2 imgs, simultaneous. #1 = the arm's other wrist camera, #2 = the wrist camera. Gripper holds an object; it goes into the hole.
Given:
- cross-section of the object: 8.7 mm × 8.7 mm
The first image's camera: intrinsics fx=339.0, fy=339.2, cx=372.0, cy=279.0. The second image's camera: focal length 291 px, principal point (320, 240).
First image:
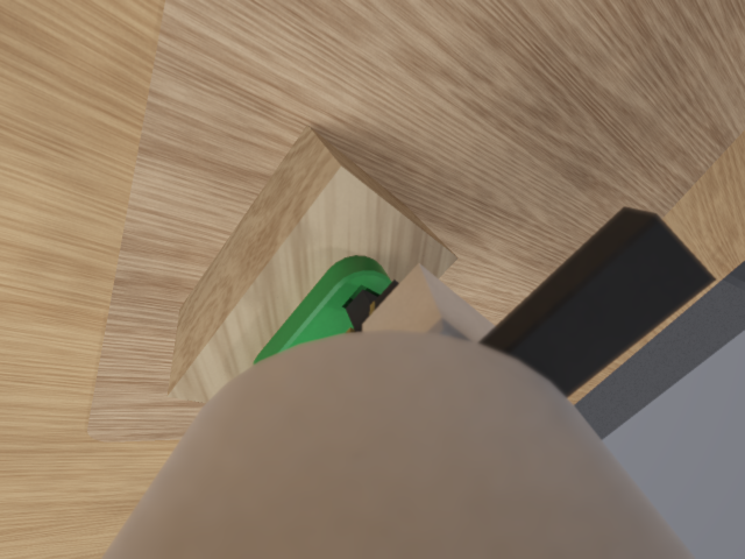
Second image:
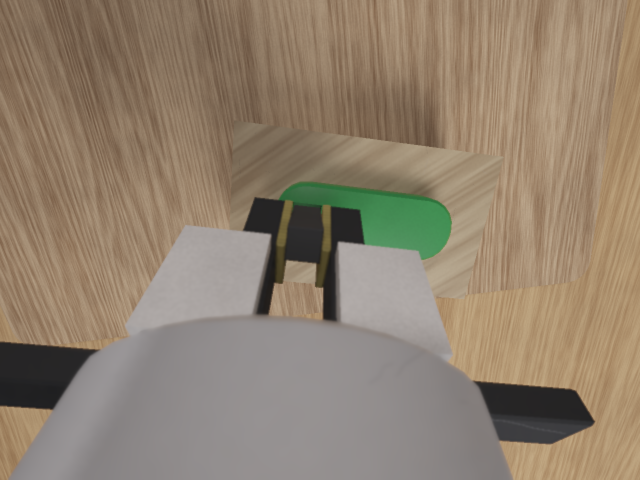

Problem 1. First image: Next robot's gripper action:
It's lined up and straight, so slide it straight in.
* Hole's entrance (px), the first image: (362, 301)
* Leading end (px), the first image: (363, 303)
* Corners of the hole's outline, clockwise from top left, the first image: (361, 284), (382, 295), (363, 316), (341, 306)
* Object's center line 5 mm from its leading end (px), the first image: (368, 313)
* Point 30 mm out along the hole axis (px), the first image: (398, 373)
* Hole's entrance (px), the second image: (306, 217)
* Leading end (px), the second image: (305, 218)
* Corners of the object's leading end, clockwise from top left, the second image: (294, 204), (319, 207), (316, 232), (292, 229)
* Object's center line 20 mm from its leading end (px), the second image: (304, 232)
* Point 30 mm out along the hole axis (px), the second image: (304, 241)
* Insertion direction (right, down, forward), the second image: [-0.03, -0.27, 0.96]
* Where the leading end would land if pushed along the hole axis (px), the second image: (305, 217)
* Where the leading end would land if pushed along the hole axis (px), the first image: (362, 301)
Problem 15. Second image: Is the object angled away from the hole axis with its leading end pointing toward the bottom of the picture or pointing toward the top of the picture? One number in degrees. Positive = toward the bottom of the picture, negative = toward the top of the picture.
0
